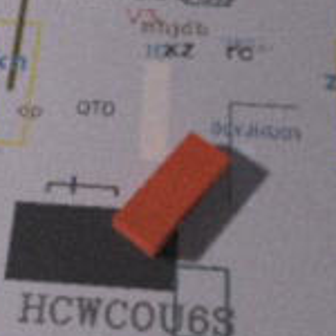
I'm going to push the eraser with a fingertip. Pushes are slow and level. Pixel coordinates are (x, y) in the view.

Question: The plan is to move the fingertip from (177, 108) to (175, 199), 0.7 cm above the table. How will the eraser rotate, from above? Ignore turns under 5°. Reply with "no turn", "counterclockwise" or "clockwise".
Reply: clockwise
